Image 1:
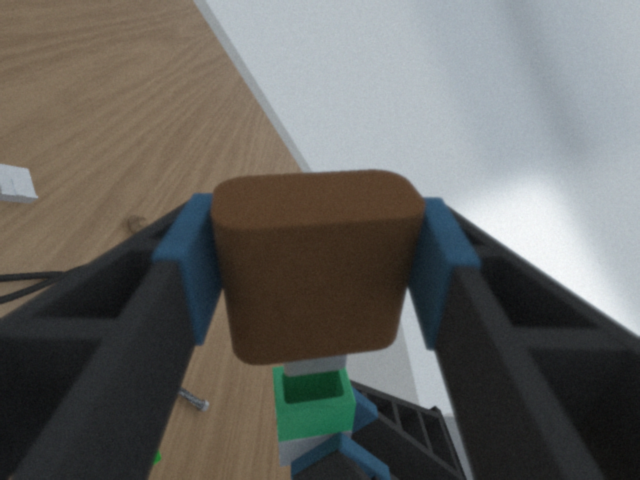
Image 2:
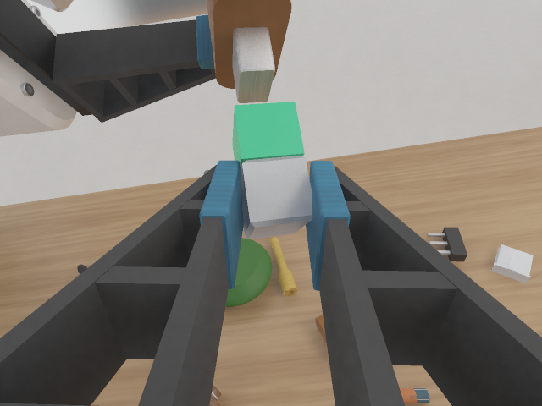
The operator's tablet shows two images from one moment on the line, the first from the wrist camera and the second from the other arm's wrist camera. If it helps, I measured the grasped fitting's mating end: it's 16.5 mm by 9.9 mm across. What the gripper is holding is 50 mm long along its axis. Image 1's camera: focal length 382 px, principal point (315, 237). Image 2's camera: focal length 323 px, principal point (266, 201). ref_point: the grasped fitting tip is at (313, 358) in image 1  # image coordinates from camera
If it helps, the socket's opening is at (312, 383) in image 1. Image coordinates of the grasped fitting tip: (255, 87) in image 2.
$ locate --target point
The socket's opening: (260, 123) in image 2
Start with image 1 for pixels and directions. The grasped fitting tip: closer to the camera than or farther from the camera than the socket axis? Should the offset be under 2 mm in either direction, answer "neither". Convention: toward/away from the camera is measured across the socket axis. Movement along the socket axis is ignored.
neither
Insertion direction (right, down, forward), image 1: [-0.02, 0.82, 0.58]
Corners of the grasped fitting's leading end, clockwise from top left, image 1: (282, 347), (337, 341), (345, 369), (286, 377)
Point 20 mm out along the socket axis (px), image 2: (250, 62)
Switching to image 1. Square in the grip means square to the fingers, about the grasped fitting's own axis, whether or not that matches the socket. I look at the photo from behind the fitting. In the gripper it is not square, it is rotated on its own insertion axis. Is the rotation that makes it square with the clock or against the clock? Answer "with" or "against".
with
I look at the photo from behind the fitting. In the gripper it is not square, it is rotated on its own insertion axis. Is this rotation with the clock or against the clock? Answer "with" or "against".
against
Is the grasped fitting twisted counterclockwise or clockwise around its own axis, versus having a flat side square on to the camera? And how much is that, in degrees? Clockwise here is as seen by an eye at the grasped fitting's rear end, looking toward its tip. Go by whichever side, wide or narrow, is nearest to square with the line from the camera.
Counterclockwise, 11 degrees
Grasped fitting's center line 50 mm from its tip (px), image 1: (318, 196)
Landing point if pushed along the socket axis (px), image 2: (260, 123)
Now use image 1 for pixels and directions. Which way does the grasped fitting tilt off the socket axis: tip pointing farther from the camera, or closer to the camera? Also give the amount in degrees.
0 degrees
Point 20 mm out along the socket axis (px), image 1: (313, 337)
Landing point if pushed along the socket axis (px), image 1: (312, 383)
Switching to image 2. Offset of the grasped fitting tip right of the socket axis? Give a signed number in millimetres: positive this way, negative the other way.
0
